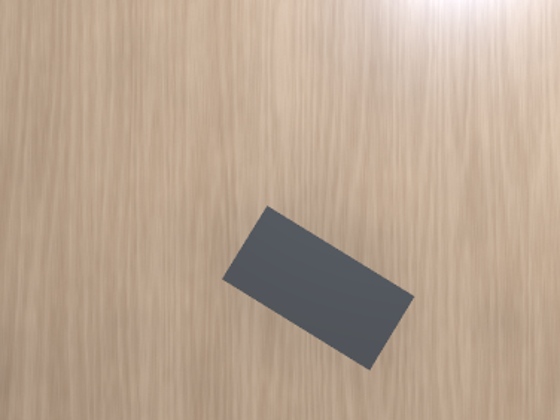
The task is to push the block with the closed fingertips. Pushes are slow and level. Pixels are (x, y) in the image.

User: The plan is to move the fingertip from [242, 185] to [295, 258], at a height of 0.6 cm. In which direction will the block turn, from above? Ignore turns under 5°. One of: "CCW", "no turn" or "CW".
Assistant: no turn

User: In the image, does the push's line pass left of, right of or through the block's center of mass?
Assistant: Through it

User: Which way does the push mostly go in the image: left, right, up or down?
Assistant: down
